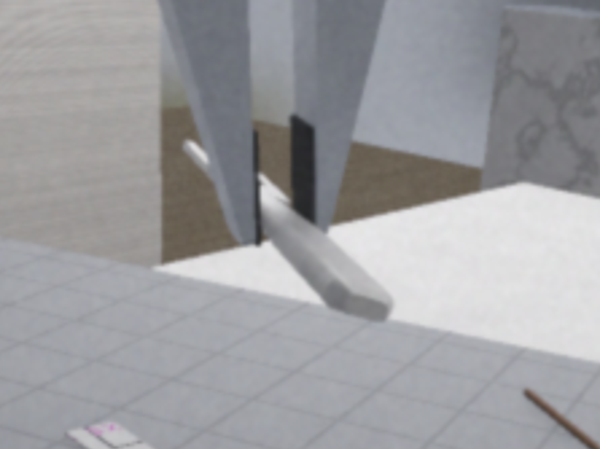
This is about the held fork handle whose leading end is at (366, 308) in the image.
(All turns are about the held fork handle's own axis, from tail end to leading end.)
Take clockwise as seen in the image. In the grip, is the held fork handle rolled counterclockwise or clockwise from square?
Clockwise
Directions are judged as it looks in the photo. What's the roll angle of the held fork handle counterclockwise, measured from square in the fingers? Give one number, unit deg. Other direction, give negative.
-23
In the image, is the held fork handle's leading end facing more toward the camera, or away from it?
Toward
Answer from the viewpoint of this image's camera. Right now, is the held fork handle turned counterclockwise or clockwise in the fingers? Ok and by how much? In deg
23° clockwise
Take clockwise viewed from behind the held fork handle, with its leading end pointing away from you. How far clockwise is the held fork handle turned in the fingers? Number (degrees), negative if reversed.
-23
